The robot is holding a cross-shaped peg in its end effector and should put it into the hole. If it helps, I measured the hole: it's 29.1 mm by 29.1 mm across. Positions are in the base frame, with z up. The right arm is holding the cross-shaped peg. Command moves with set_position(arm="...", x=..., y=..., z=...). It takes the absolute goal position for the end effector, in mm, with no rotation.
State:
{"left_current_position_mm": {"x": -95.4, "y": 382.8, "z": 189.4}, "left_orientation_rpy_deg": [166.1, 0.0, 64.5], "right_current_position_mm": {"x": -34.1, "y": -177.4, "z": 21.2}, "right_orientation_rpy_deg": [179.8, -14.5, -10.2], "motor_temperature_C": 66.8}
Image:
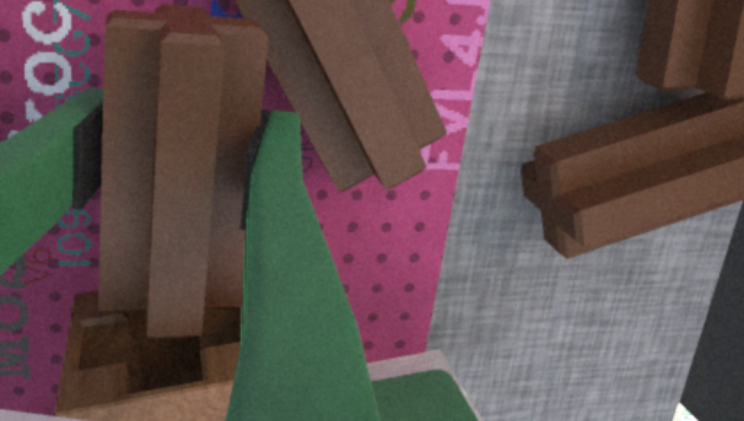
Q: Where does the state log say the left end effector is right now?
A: {"x": -95.4, "y": 382.8, "z": 189.4}
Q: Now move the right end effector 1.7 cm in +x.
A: set_position(arm="right", x=-17.1, y=-177.4, z=21.2)
